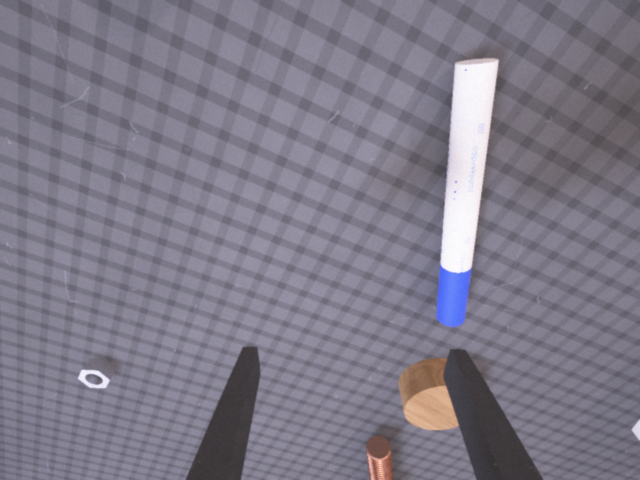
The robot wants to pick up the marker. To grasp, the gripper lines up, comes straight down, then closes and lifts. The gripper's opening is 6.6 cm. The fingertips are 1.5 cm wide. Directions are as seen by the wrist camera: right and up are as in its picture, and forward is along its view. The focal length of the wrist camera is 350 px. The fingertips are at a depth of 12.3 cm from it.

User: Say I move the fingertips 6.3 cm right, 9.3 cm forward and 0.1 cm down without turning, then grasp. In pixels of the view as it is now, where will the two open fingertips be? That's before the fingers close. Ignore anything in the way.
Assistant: [386, 308] and [494, 310]

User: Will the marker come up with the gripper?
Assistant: Yes.

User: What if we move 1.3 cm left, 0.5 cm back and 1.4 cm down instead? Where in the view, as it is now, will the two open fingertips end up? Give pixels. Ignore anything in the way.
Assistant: [217, 404] and [413, 407]

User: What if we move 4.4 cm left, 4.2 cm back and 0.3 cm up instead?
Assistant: [40, 406] and [322, 410]

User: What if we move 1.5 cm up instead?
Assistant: [259, 316] and [446, 318]

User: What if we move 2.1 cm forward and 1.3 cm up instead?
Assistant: [267, 310] and [428, 312]

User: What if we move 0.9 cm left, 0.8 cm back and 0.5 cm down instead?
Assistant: [227, 382] and [428, 385]

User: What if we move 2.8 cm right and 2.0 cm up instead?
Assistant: [338, 302] and [527, 304]

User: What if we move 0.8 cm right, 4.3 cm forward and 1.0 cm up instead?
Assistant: [291, 307] and [430, 309]
